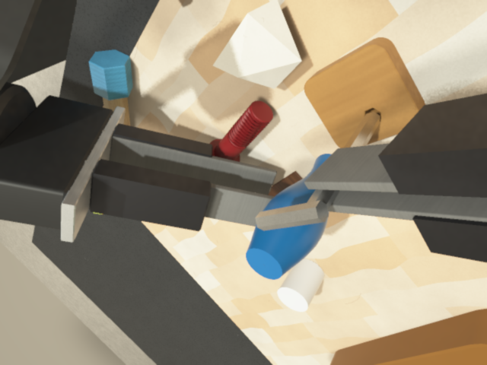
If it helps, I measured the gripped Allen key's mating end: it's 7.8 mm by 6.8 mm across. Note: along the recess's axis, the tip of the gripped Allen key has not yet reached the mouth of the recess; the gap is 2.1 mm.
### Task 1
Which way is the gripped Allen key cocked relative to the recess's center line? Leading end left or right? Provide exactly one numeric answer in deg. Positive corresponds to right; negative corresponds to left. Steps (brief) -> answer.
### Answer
Leading end at (373, 118)
50 mm back along its center line: (337, 175)
If it were straight, that would be at (335, 173)
The difference has a component of 2.4 px right
At about 2.54 px/mm, that's 2.4 / 2.54 = 0.9 mm
Its back end leans asin(0.9 / 50) = 1° that way, so its leading end points left
Final answer: -1
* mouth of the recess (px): (372, 116)
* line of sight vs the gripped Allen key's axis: 31 degrees
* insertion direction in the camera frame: [0.53, -0.55, 0.64]
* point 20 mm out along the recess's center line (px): (359, 135)
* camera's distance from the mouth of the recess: 19.9 cm
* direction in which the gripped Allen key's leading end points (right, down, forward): [0.51, -0.56, 0.65]
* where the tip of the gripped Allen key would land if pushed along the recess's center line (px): (374, 116)
